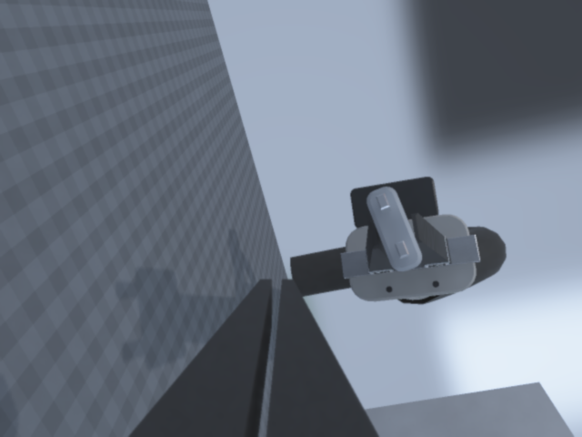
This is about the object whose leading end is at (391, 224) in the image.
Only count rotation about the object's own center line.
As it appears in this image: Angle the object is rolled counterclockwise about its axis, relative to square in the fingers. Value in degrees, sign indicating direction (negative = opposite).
13

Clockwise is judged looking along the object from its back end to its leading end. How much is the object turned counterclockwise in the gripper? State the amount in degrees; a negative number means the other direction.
-13
